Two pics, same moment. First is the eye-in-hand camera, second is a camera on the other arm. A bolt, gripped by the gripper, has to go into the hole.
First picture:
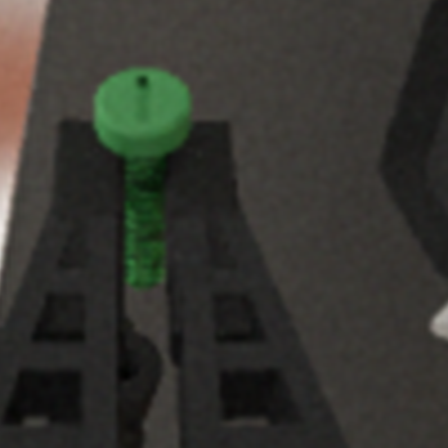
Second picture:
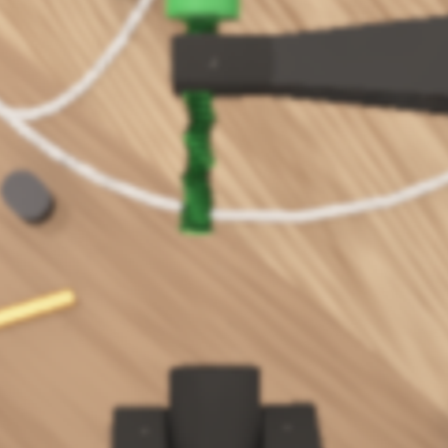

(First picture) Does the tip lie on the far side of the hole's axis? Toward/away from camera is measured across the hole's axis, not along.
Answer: Yes
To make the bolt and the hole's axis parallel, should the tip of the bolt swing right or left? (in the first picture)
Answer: Left
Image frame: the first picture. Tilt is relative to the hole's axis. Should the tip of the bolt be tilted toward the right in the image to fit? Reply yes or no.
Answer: no
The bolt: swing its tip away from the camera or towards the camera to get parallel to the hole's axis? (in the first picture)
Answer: Towards
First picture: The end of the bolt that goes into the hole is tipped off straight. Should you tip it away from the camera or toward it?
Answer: toward
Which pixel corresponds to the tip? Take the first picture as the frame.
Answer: (143, 274)
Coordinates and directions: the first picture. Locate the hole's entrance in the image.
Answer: (119, 362)
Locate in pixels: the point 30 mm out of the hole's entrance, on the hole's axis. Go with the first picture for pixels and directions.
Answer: (154, 249)
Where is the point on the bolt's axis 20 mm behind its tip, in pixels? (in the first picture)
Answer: (143, 188)
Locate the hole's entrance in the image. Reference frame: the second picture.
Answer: (214, 366)
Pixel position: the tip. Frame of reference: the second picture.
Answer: (196, 232)
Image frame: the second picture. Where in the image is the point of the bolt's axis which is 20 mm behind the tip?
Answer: (200, 101)
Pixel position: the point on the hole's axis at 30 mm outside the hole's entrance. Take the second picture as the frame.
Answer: (213, 171)
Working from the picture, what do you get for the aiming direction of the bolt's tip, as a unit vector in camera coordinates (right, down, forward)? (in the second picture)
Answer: [-0.03, 1.00, 0.03]
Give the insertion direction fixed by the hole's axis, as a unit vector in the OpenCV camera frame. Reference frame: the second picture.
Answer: [0.01, 0.99, -0.15]
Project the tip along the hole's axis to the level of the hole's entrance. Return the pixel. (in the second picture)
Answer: (197, 366)
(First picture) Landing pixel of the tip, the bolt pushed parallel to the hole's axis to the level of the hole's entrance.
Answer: (120, 348)
